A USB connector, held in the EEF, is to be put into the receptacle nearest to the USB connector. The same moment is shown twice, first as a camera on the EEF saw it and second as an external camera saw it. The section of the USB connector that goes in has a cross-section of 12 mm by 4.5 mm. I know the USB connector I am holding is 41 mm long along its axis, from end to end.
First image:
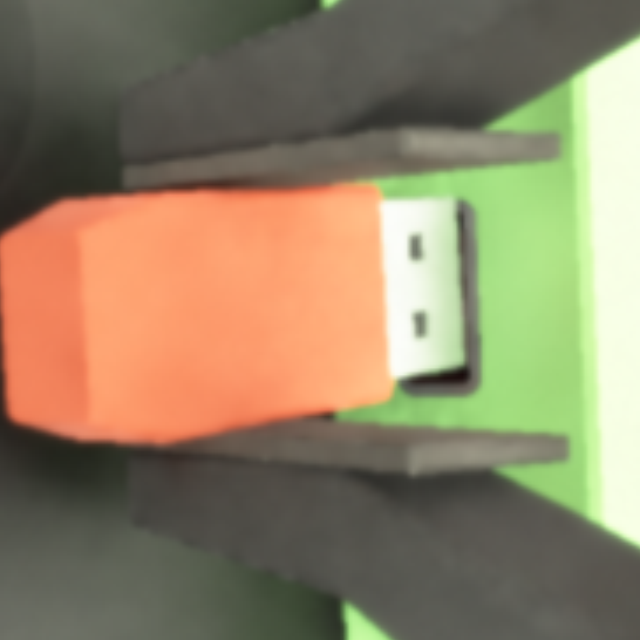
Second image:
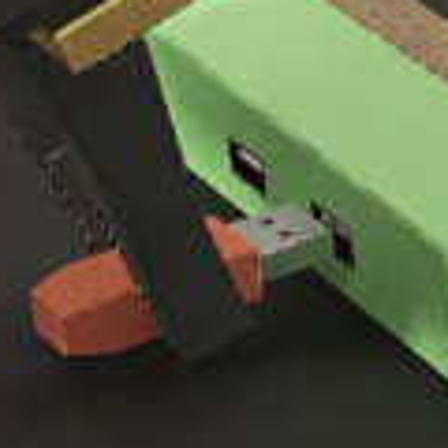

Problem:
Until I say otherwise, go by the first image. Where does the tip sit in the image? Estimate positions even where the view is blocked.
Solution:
[433, 281]

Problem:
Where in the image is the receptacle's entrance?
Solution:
[436, 298]

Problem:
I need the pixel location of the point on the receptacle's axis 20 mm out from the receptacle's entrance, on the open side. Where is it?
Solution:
[287, 301]

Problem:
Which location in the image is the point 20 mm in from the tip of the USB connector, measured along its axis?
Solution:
[265, 301]

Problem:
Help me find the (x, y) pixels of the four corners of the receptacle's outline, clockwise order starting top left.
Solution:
[401, 214], [464, 210], [471, 384], [408, 384]

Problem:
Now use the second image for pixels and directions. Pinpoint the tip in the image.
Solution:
[314, 229]

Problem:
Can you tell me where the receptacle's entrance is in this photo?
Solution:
[332, 234]

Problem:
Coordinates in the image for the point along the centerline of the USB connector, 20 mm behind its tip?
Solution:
[186, 274]

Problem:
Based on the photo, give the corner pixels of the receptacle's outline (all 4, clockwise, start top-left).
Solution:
[312, 204], [349, 233], [352, 265], [315, 236]

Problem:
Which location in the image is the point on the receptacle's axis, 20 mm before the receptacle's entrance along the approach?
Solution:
[200, 269]

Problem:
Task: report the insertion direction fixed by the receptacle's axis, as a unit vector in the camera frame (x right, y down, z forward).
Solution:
[0.85, -0.24, 0.47]

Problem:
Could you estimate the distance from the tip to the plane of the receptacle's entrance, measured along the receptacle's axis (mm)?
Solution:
2 mm

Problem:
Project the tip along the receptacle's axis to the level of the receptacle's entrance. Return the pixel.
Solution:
[328, 225]

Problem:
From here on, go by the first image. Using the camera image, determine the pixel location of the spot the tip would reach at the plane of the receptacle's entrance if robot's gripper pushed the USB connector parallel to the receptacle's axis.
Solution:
[447, 281]

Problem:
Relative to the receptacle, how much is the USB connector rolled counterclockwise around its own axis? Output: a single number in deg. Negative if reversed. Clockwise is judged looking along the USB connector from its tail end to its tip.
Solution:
-1

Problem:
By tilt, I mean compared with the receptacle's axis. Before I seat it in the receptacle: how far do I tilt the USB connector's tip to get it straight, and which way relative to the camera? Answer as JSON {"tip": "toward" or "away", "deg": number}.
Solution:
{"tip": "away", "deg": 3}

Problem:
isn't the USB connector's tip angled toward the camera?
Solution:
yes

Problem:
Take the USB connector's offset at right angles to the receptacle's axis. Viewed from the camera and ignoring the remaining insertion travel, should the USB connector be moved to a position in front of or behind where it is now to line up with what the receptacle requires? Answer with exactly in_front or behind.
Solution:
behind

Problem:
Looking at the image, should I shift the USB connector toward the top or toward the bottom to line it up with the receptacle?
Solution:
Shift it toward the bottom of the image.

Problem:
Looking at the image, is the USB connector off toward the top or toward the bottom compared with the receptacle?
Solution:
It's off toward the top of the image.

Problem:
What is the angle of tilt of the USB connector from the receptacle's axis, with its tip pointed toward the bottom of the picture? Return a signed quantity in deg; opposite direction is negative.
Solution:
-3

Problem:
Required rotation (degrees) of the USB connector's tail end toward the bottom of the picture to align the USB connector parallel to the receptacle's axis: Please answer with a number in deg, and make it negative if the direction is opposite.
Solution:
-3

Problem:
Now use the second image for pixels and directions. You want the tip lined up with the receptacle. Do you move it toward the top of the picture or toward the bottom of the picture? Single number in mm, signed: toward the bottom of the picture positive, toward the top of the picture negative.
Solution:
1

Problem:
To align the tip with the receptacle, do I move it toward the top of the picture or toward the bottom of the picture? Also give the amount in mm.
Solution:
down, 1 mm

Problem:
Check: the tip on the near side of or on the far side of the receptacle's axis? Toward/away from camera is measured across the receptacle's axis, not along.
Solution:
far side

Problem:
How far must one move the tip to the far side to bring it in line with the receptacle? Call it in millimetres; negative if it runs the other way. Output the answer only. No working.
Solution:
-1
